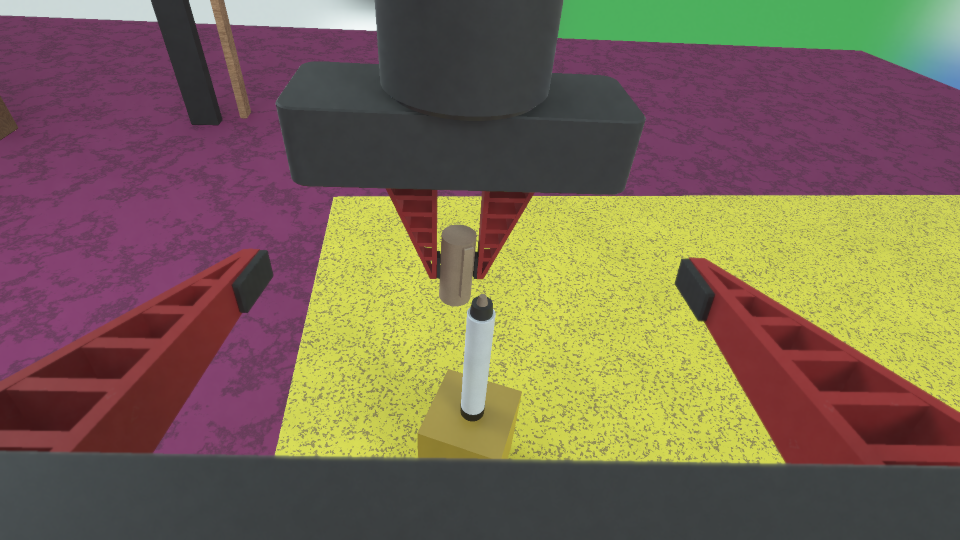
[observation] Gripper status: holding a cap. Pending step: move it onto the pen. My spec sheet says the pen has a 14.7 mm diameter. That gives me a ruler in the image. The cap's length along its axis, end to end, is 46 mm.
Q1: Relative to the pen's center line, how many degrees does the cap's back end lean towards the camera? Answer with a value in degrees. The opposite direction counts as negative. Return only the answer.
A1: +1
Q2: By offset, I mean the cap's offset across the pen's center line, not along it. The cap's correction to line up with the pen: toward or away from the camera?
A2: Away
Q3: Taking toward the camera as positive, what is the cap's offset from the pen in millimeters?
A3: 3.9 mm
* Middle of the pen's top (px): (482, 296)
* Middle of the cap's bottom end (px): (454, 295)
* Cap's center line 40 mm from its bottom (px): (458, 243)
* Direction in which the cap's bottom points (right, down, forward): [-0.09, 0.76, 0.65]
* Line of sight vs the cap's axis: 46 degrees
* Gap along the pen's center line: 2.5 mm
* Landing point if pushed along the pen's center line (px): (454, 298)
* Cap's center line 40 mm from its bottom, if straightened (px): (457, 242)
